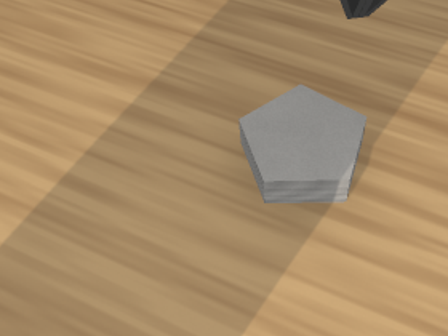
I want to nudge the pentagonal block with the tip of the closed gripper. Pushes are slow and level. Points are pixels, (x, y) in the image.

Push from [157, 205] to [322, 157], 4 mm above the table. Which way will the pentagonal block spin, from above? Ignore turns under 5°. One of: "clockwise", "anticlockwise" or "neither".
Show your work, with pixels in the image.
In the image, it goes mostly right.
The center of mass is at [303, 146]. Projected to the push's height, it's at [302, 150].
The push's line passes below the center of mass.
Pushing right, below the center of mass, turns it counterclockwise.
Answer: anticlockwise
